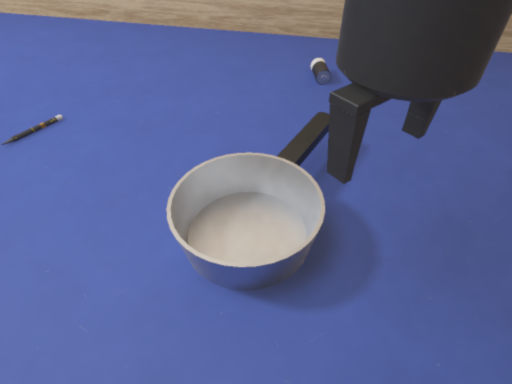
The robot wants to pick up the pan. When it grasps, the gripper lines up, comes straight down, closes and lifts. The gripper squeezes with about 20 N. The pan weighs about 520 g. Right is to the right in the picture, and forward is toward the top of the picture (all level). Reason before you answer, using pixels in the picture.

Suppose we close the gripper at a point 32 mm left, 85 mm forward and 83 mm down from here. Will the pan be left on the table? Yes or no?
Open fingertips: [278, 182] and [328, 155]
Their height above the table: 53 mm
Way in: clear.
Between the pads: nothing. They close 3 mm short of it.
Answer: Yes
